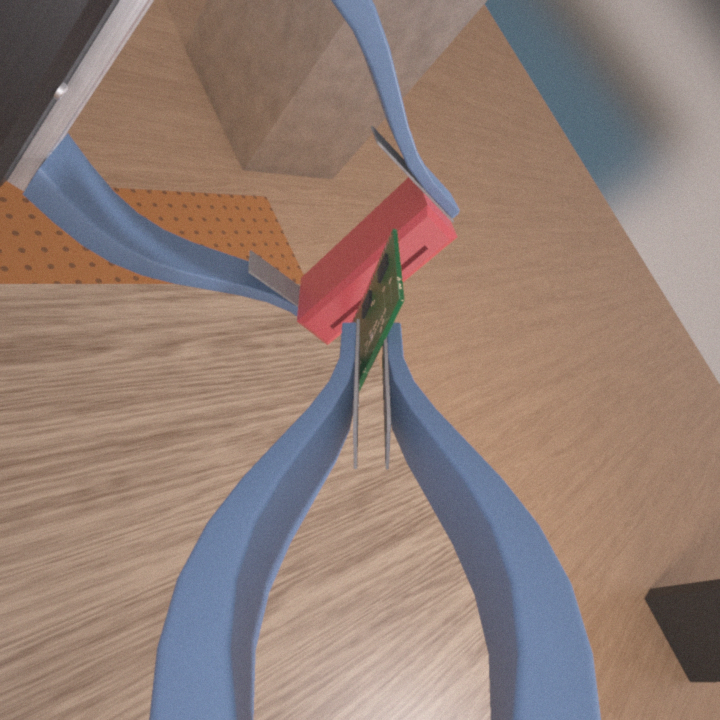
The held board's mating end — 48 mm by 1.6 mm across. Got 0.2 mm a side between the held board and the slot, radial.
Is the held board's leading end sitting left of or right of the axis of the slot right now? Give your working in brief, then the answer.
Leading end at (368, 289), slot at (376, 289)
Gap along the axis ≈ 9.3 mm
Pushed straight in, it lands at (367, 276)
Its miss has a component of 7.9 px left
Scale that way ≈ 2.72 px/mm
Offset = 7.9 / 2.72 = 2.9 mm
Final answer: Left
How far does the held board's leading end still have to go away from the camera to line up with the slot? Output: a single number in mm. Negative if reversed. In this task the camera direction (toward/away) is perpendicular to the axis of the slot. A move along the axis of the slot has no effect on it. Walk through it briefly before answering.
Leading end at (368, 289), slot at (376, 289)
Gap along the axis ≈ 9.3 mm
Pushed straight in, it lands at (367, 276)
Its miss has a component of 14.1 px closer to the camera
Scale that way ≈ 2.37 px/mm
Offset = 14.1 / 2.37 = 5.9 mm
Final answer: 5.9
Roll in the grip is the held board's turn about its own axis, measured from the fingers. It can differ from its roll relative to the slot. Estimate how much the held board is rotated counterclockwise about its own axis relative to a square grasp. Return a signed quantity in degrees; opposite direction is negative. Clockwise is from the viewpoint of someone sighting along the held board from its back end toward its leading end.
-21
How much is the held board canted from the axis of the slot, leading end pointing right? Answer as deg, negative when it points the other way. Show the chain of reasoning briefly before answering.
Leading end at (368, 289)
30 mm back along its center line: (368, 338)
If it were straight, that would be at (373, 339)
The difference has a component of 5.1 px left
At about 3.28 px/mm, that's 5.1 / 3.28 = 1.6 mm
Its back end leans asin(1.6 / 30) = 3° that way, so its leading end points right
Final answer: 3
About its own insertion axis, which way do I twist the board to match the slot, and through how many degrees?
Clockwise, through 25 degrees.
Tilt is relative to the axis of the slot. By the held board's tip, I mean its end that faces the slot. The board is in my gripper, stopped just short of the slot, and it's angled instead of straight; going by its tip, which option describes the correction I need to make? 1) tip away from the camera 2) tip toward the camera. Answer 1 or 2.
2
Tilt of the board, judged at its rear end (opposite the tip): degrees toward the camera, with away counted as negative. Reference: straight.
2°
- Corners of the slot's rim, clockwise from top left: (329, 326), (424, 245), (428, 248), (333, 329)
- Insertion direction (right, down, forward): [-0.04, -0.62, 0.78]
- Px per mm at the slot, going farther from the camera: 2.3
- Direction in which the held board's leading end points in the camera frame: [0.01, -0.60, 0.80]
